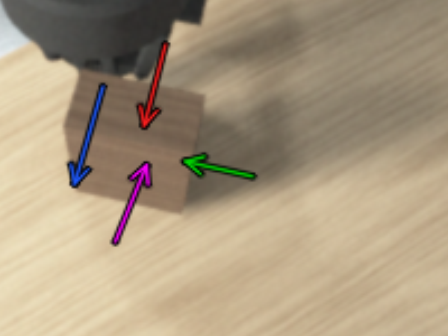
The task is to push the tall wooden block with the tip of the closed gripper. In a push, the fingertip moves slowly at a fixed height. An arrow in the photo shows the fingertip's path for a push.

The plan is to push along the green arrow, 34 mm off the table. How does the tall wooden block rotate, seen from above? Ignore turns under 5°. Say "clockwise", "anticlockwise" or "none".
none
